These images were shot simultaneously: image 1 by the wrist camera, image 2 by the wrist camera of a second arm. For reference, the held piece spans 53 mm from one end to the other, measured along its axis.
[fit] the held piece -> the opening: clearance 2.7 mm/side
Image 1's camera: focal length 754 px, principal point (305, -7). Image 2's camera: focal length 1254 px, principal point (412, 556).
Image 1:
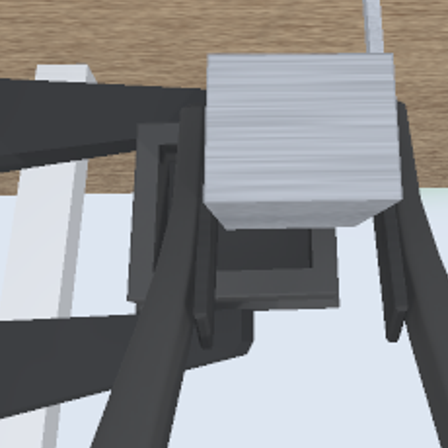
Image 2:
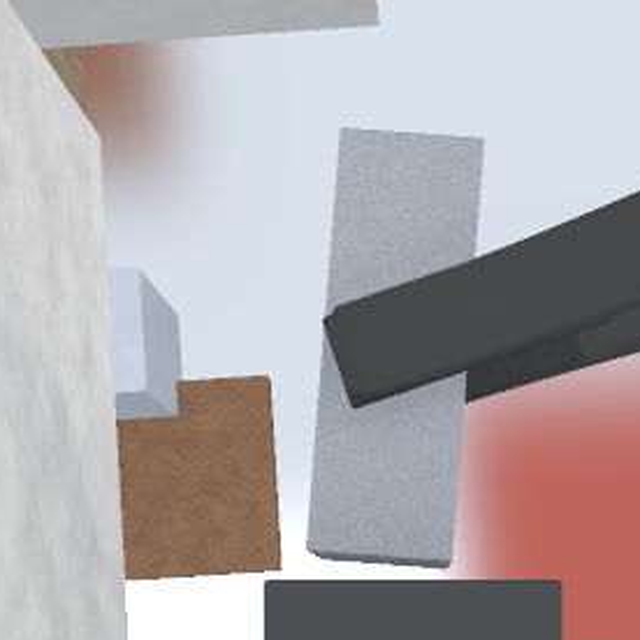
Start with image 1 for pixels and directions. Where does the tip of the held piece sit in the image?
(289, 178)

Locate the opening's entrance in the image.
(233, 204)

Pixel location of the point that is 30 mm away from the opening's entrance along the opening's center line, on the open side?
(222, 170)

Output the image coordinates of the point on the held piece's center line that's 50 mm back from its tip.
(301, 128)

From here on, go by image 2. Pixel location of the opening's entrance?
(412, 581)

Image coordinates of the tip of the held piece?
(382, 561)

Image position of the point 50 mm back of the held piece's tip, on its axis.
(411, 185)

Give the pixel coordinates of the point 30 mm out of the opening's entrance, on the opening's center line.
(412, 337)

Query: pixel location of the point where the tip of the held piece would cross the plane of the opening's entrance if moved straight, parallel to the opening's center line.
(382, 582)

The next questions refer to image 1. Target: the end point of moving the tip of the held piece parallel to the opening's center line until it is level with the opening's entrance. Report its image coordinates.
(289, 181)

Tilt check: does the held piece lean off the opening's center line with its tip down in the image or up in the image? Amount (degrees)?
up, 4.4°

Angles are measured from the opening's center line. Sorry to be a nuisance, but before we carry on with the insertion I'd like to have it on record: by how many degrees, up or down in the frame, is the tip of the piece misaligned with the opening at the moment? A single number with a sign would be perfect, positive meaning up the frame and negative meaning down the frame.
+4.4°

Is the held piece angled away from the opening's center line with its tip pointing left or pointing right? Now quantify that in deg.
left, 1.0°

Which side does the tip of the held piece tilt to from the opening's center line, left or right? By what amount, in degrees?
left, 1.0°

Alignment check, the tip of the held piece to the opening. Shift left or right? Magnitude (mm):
left, 10 mm

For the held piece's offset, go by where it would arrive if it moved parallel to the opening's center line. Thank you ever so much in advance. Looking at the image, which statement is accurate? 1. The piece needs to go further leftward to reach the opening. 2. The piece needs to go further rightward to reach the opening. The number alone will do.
1

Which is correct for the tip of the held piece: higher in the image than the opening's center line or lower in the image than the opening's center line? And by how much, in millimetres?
higher, 4 mm

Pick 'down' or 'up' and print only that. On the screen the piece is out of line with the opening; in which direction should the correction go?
down

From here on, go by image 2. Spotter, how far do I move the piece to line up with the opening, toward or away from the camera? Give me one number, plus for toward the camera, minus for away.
+11 mm

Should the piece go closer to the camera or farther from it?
Closer
